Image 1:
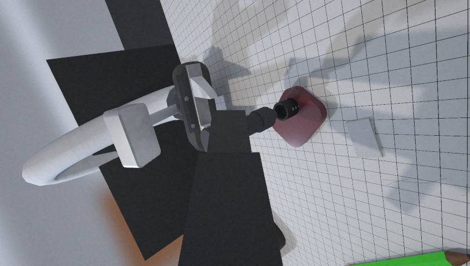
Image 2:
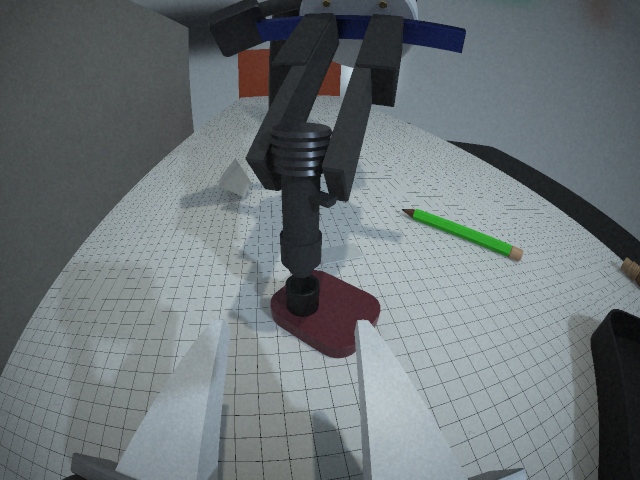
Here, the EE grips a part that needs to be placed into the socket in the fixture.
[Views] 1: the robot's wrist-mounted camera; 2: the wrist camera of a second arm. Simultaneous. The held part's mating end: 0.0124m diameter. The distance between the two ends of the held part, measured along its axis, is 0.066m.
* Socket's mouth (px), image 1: (280, 111)
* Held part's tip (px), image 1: (272, 114)
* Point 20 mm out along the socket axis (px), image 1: (264, 119)
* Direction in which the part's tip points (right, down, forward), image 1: [0.77, -0.36, 0.53]
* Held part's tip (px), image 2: (301, 271)
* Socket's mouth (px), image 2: (302, 283)
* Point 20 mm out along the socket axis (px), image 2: (302, 250)
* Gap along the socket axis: 8.5 mm
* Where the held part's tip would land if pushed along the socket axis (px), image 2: (301, 284)
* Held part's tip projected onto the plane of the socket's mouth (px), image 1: (279, 111)
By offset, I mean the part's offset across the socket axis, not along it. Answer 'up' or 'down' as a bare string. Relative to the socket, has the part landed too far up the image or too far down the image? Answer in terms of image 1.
up
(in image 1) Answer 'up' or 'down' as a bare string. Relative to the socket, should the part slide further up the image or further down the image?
down
